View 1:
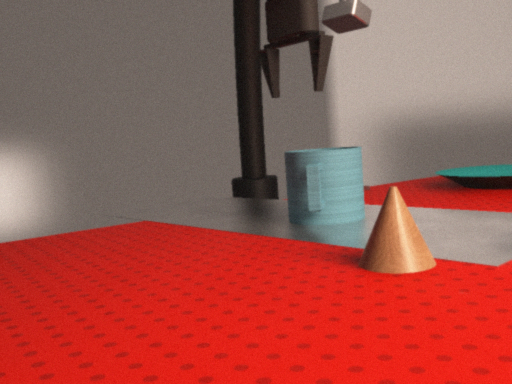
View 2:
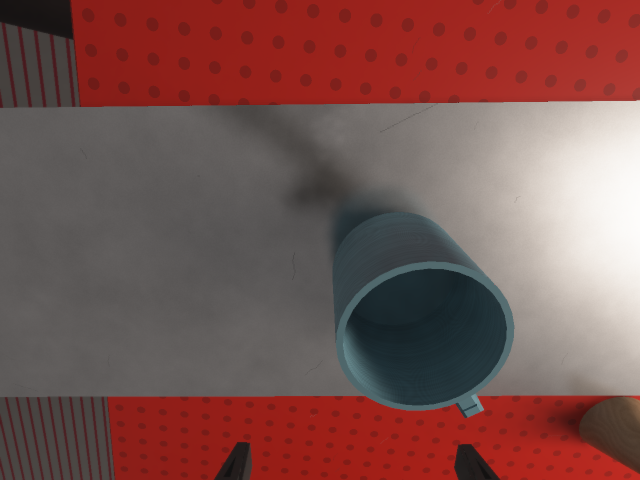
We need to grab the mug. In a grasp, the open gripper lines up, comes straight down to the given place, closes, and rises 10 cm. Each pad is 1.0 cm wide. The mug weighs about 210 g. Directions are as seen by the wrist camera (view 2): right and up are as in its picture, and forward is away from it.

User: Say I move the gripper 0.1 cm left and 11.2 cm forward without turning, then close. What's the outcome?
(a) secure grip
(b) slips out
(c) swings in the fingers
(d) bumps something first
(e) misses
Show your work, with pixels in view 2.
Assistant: Open fingertips: [283, 350] and [388, 351]
Their height above the table: 3.8 cm
Way in: a finger hits the mug at [401, 406].
Answer: d

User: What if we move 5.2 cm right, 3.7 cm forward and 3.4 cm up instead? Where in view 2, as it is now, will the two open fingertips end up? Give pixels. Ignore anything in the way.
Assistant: [391, 321] and [547, 322]
